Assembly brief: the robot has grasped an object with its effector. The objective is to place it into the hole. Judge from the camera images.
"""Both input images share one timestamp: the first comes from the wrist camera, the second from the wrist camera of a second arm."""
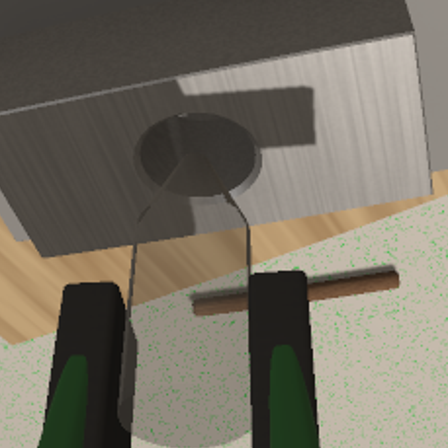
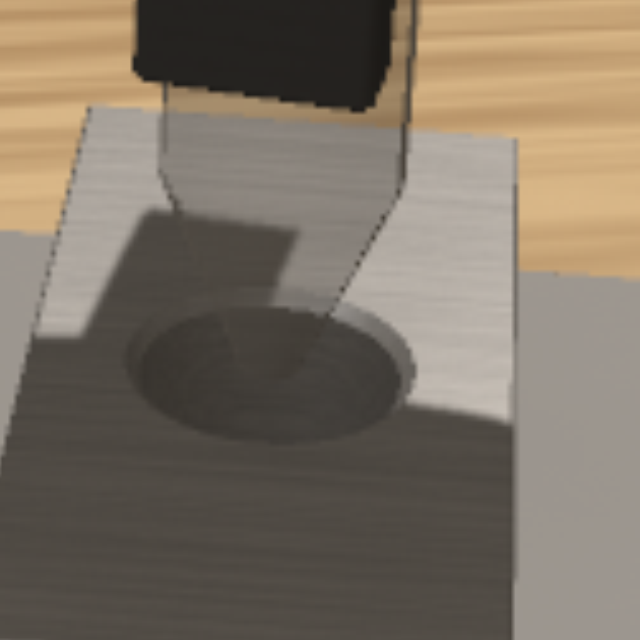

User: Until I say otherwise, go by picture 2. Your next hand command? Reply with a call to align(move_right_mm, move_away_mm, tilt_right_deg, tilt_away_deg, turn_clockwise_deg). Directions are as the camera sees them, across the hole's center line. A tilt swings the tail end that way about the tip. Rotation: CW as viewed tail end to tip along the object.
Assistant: align(0.1, 0.4, 0, 0, 0)
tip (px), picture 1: (195, 162)
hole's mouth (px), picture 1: (197, 161)
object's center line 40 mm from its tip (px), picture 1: (187, 367)
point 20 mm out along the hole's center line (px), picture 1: (194, 253)
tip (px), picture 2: (269, 364)
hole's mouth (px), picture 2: (271, 362)
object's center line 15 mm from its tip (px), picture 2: (281, 182)
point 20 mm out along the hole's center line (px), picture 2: (286, 120)
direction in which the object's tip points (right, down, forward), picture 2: [-0.08, 0.92, 0.38]
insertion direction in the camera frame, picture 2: [-0.08, 0.92, 0.38]
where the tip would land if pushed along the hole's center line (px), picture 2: (269, 365)
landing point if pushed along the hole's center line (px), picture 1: (195, 161)
